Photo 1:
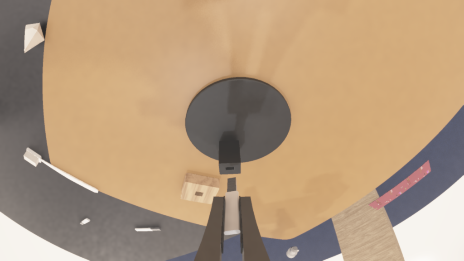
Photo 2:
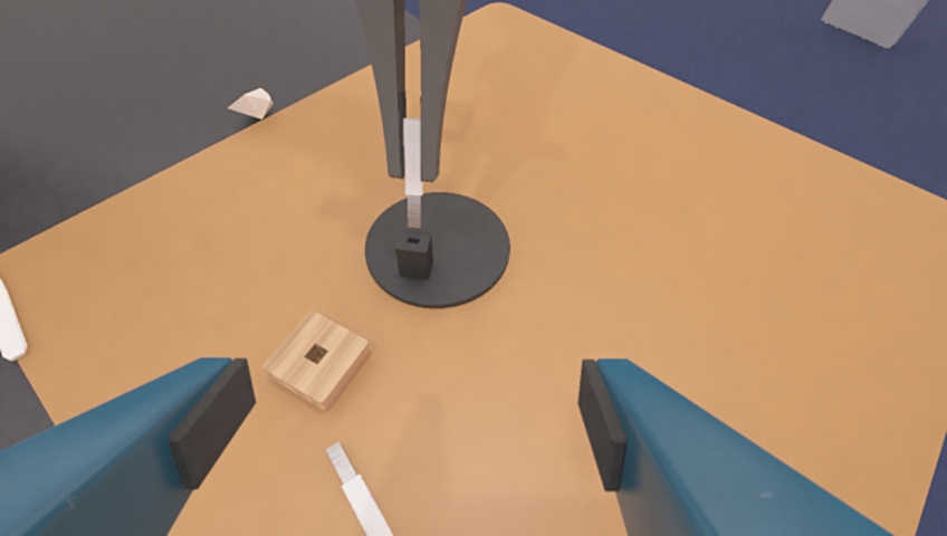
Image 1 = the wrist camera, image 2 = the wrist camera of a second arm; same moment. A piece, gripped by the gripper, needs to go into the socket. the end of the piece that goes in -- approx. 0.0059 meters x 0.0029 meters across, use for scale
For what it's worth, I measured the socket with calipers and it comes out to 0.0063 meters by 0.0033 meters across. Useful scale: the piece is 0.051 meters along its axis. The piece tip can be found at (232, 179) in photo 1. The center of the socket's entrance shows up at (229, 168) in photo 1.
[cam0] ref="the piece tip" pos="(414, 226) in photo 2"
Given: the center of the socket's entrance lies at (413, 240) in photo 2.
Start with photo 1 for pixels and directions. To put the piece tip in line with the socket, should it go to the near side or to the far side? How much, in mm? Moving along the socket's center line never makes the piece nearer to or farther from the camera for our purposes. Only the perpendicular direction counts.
Far side, 1 mm
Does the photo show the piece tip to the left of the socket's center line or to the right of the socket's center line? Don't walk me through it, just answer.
Right
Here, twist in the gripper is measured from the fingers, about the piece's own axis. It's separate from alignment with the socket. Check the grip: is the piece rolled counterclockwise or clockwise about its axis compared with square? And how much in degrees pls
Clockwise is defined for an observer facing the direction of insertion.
Can't tell exactly from this view: probably between 1° counterclockwise and 30° counterclockwise. I'd look again from closer, or from another side.
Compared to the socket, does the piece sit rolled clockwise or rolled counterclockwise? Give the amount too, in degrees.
Can't tell exactly from this view: probably between 8° clockwise and 20° counterclockwise. A closer look or another angle would help.
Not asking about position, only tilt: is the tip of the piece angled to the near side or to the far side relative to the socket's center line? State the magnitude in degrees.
Far side, 22°
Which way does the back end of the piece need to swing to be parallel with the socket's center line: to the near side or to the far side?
Far side
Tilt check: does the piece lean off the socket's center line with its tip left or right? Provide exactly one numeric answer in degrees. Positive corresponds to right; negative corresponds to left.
1
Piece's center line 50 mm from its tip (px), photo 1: (232, 230)
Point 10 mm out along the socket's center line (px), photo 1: (230, 179)
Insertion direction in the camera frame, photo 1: [-0.03, -0.65, 0.76]
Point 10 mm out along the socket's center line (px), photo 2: (411, 227)
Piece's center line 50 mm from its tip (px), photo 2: (413, 122)
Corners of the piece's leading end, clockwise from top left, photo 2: (408, 224), (420, 225), (420, 227), (408, 227)
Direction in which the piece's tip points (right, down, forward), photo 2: [-0.06, 0.84, 0.53]
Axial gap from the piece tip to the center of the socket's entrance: 10 mm
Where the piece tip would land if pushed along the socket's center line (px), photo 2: (415, 239)
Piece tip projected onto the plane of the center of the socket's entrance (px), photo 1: (231, 168)
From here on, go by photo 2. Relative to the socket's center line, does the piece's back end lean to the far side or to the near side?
Far side
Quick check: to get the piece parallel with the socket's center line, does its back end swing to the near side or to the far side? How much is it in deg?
Near side, 21°
